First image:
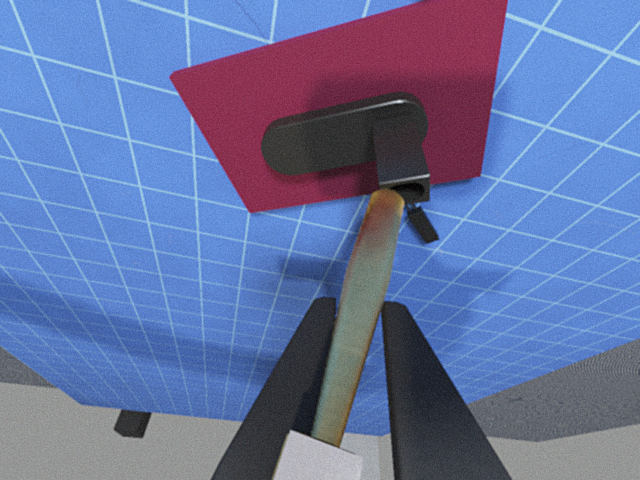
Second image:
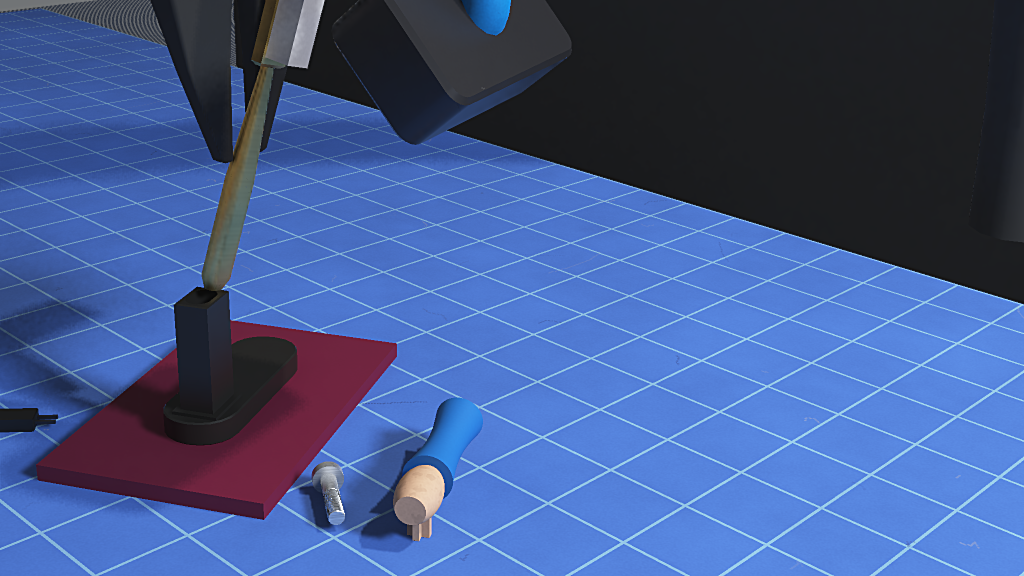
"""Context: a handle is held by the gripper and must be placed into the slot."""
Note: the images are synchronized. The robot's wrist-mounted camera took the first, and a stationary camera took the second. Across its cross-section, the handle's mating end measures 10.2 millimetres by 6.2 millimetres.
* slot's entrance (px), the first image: (405, 193)
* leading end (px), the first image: (388, 194)
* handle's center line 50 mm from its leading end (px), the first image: (354, 326)
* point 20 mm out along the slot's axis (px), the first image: (414, 242)
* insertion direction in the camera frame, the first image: [0.05, -0.76, 0.65]
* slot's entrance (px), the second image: (201, 296)
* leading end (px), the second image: (212, 288)
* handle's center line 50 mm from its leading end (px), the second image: (250, 134)
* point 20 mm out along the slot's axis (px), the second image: (197, 235)
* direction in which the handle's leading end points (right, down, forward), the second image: [-0.28, 0.93, 0.22]
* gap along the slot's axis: 1.0 mm
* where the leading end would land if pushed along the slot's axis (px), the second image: (213, 291)
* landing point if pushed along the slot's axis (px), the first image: (388, 192)
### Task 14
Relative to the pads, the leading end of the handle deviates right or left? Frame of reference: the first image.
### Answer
right
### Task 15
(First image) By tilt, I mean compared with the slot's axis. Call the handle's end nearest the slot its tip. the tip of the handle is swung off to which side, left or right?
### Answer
right
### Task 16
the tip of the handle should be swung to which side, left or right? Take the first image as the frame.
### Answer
left
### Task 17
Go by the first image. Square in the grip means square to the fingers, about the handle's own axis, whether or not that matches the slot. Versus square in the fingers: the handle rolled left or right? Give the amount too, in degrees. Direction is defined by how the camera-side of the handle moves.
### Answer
right, 2°
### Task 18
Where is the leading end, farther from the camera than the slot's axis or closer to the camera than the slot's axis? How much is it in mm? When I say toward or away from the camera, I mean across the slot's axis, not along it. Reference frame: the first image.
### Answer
closer, 1.6 mm
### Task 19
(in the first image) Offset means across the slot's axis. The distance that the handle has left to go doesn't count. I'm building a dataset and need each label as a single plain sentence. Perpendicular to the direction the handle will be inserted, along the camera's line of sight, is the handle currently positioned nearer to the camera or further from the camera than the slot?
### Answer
It is positioned nearer to the camera.
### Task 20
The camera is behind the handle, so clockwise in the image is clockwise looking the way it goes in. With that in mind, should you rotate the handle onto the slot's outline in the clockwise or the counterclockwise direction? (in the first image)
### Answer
Rotate it in the counterclockwise direction.
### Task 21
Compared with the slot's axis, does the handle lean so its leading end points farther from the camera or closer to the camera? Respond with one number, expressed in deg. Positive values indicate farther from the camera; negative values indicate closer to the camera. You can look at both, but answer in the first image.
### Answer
13
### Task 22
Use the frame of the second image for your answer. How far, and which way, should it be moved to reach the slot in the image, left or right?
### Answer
3.6 mm left
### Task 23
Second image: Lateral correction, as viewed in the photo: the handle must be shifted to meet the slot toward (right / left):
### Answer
Left
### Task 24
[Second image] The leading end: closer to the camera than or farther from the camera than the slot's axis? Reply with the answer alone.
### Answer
farther
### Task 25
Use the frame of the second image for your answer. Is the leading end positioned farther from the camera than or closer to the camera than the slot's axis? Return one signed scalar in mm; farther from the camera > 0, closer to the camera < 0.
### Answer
3.8
